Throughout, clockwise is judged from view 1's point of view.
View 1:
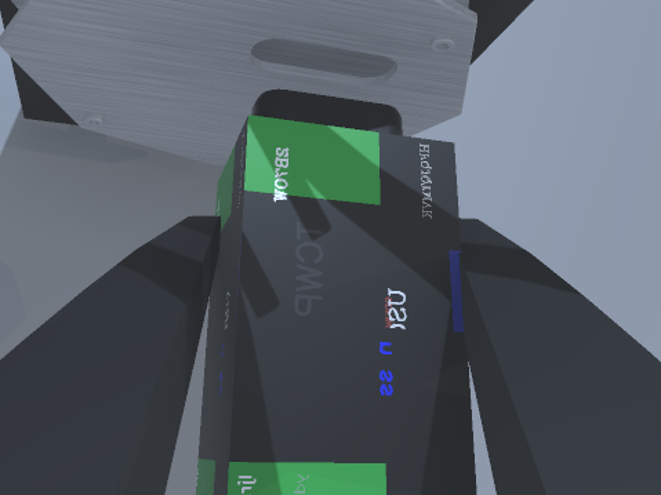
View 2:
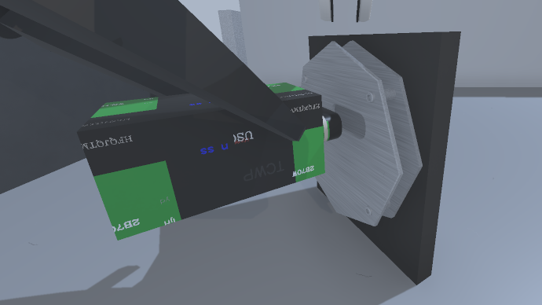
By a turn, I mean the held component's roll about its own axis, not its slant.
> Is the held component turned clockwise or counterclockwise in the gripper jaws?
clockwise

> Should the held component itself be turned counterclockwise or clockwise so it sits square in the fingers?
counterclockwise
